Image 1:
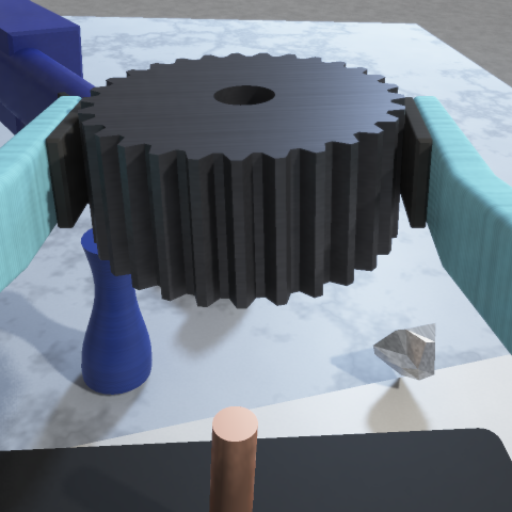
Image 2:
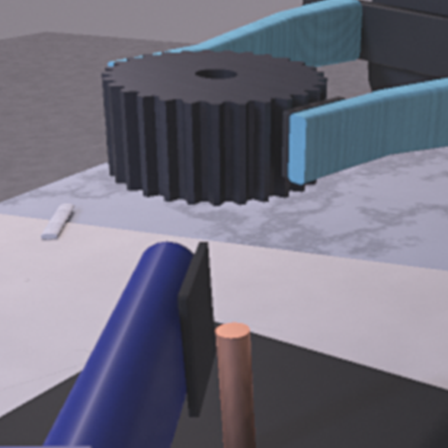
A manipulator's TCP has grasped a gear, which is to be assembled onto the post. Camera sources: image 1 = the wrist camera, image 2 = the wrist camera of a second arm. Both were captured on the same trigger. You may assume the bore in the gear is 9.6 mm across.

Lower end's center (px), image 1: [248, 217]
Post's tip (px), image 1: [235, 423]
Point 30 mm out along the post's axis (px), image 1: [242, 289]
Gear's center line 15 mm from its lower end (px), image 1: [245, 134]
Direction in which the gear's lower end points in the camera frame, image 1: [0.00, 0.93, 0.37]
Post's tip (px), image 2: [233, 330]
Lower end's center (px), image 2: [217, 166]
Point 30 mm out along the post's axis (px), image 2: [226, 219]
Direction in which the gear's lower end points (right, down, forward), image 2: [-0.05, 0.89, 0.46]
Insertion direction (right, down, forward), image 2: [0.00, 0.91, 0.41]
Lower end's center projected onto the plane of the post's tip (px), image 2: [228, 331]
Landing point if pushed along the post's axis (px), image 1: [237, 417]
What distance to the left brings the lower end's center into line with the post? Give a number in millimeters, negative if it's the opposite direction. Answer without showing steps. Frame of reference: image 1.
0
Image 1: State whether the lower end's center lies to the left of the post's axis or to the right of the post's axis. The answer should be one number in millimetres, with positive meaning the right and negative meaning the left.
0
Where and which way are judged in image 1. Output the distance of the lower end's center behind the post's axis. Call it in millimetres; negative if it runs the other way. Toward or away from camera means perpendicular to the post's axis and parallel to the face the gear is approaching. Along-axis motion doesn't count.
1
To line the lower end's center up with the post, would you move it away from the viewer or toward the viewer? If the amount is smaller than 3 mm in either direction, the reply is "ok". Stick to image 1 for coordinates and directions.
ok
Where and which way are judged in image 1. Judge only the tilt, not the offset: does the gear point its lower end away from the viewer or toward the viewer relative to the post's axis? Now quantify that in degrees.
1° toward
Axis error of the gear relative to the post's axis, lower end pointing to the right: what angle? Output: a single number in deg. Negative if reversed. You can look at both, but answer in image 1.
4
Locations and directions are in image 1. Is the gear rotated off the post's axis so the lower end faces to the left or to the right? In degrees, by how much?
4° right
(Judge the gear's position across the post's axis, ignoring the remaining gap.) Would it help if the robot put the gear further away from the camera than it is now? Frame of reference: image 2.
Yes
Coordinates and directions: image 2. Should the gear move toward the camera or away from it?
away
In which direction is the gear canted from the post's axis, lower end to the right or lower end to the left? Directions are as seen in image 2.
Left
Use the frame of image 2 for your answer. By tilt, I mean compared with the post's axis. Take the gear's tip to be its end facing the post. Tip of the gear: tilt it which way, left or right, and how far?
3° to the right
